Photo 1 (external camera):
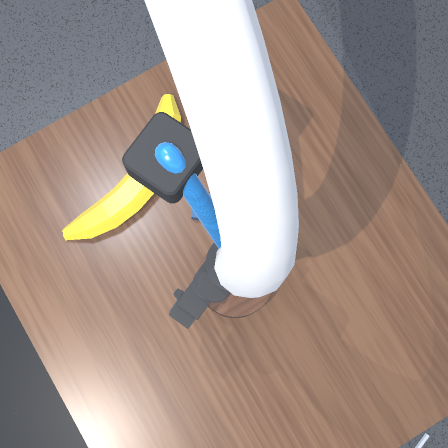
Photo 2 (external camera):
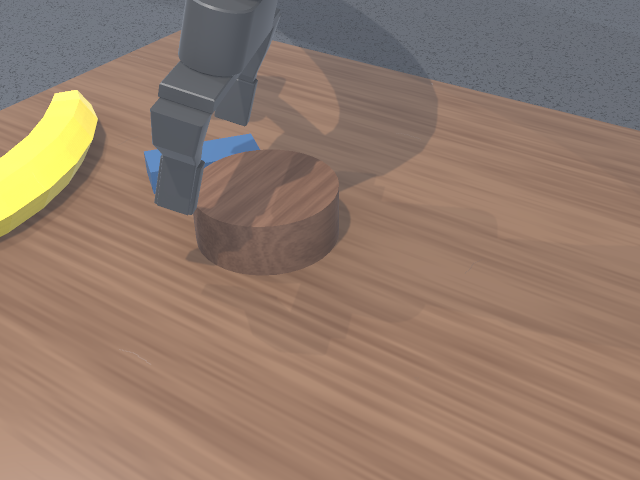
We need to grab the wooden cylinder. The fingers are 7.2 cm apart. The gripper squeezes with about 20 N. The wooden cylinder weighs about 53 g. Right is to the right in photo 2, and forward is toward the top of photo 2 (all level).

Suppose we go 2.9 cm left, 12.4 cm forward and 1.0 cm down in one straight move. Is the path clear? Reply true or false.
true
